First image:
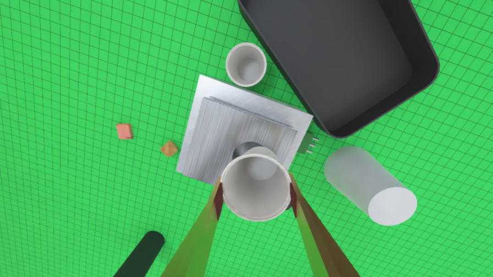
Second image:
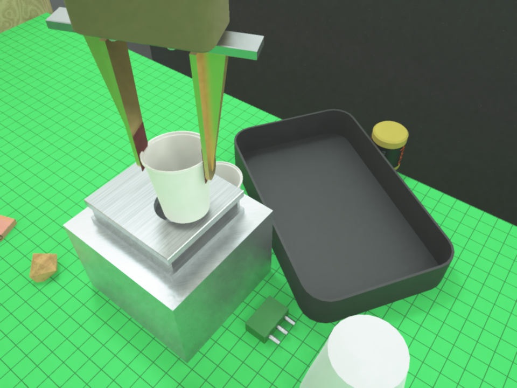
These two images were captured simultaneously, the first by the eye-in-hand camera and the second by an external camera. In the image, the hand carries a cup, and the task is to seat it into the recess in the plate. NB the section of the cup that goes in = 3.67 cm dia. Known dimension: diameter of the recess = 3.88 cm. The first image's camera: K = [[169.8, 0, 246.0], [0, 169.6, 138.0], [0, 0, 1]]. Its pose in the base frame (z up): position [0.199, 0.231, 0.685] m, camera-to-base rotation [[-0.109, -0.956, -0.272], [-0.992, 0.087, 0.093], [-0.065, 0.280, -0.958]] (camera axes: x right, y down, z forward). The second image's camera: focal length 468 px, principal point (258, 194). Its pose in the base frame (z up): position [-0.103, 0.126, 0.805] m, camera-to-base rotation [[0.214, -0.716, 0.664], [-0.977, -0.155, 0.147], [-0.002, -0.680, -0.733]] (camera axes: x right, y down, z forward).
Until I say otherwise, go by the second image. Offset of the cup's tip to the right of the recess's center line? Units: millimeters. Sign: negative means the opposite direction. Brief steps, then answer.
Tip at (186, 207), recess at (177, 203)
Gap along the axis ≈ 2.5 mm
Pushed straight in, it lands at (187, 209)
Its miss has a component of 8.0 px to the right
Scale that way ≈ 1.26 px/mm
Offset = 8.0 / 1.26 = 6.3 mm
Answer: 6.3

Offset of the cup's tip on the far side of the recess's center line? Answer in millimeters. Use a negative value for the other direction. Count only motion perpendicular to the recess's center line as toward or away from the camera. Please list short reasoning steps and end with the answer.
The second image: tip at (186, 207), recess at (177, 203)
The first image: tip at (260, 163), recess at (250, 159)
Let g be the gap along the axis, d the offset away from the second image's camera, and s the offset to the right in the second image
s ≈ 6.4 mm
In the second image it looks -4.5 mm out along the axis: 0.68 g + 0.74 d - 0.01 s = -4.5
In the first image it looks 3.4 mm out along the axis: 0.4 g - 0.73 d - 0.56 s = 3.4
Solving: g = 2.4 mm, d = -8.2 mm
Answer: -8.2

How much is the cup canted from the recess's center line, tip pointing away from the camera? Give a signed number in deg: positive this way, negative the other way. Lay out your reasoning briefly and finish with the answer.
Tip at (186, 207)
50 mm back along its center line: (177, 156)
If it were straight, that would be at (178, 161)
The difference has a component of 5.9 px further from the camera
At about 0.93 px/mm, that's 5.9 / 0.93 = 6.3 mm
Its back end leans asin(6.3 / 50) = 7° that way, so its tip points nearer to the camera
Answer: -7
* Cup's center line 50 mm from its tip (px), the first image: (255, 185)
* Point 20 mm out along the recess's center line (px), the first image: (249, 167)
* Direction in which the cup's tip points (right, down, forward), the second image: [0.04, 0.76, 0.64]
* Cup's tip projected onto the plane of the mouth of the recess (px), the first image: (259, 162)

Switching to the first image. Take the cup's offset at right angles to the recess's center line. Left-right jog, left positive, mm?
9.9 mm

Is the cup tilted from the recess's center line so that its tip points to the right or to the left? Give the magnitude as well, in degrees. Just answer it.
Right, 5°
